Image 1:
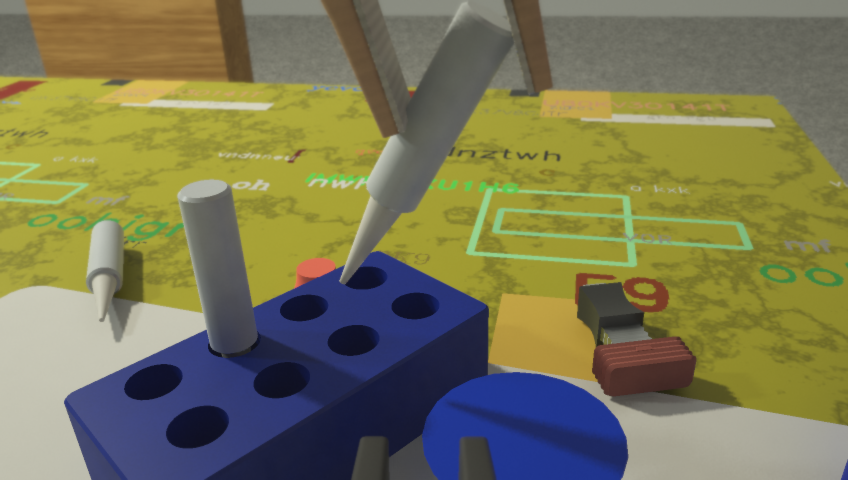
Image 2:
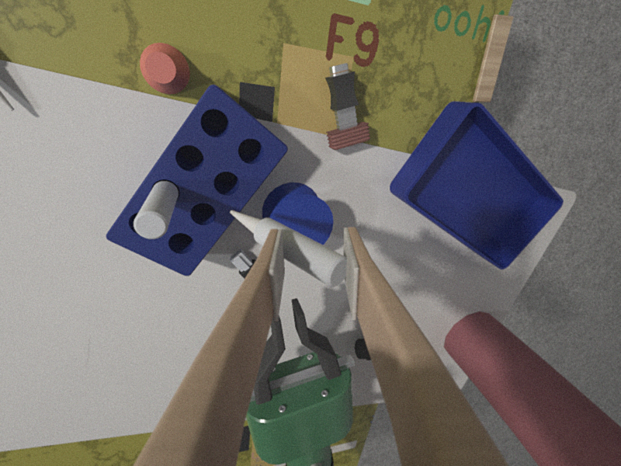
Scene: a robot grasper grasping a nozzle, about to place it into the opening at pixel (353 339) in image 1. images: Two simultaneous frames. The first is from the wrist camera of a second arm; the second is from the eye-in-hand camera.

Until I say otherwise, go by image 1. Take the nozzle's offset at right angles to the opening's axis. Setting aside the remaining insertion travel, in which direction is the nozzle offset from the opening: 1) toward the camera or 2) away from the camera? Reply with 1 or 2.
1
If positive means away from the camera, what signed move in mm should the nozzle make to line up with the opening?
+9.2 mm
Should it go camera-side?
No.
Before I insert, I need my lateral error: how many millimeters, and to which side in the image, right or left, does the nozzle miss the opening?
1.4 mm, left
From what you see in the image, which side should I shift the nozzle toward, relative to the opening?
The right
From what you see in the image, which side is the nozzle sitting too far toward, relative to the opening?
The left
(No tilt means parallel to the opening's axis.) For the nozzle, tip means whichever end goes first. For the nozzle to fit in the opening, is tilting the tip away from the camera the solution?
No
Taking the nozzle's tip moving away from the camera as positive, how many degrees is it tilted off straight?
10°
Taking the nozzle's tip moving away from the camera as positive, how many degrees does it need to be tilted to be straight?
-10°
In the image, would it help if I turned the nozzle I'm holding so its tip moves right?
Yes
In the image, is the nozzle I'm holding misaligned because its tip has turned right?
No
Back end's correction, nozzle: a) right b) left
b
